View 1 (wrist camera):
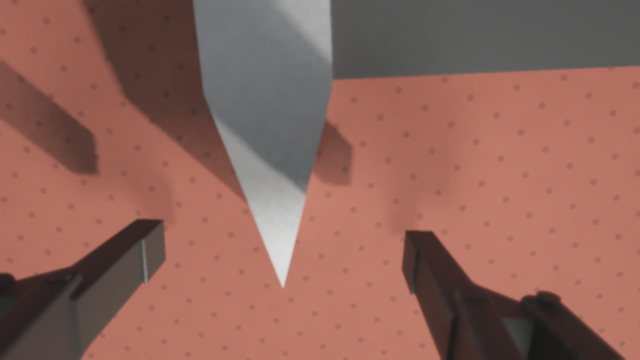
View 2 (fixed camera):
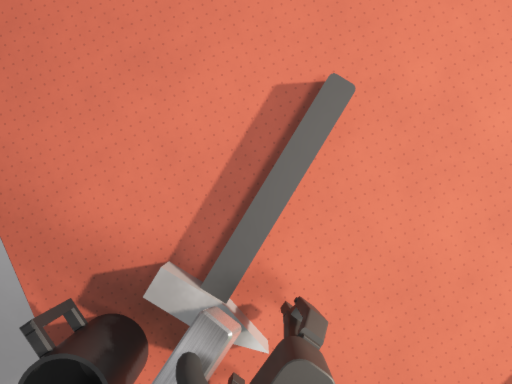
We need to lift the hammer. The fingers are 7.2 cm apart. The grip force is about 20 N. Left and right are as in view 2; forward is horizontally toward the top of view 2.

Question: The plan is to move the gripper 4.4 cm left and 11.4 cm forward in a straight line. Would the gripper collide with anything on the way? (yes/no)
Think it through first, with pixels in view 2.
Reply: Path of the gripper's tip: [262, 344] to [214, 219]
Height above the table: 1.5 cm to 1.5 cm
After 3.9 cm, a finger hits the hammer at [218, 332].
Answer: yes
